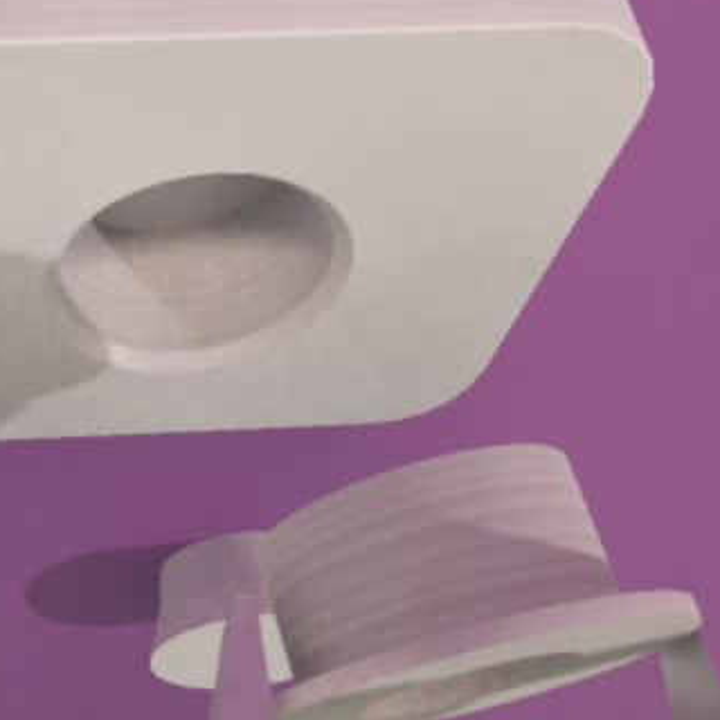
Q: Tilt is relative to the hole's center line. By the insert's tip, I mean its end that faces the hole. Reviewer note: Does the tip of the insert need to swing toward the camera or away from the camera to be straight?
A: The tip needs to swing 10° away from the camera.

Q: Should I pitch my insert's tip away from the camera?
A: Yes.

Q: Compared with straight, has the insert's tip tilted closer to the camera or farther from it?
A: Closer to the camera.

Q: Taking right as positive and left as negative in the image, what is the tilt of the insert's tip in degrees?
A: -6°

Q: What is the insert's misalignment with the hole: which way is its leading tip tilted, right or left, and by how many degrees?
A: Left, 6 degrees

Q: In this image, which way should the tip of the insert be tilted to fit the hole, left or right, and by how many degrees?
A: Right, 6 degrees

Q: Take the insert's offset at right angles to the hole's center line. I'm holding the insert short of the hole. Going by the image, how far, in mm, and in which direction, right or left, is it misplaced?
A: 17.1 mm, right
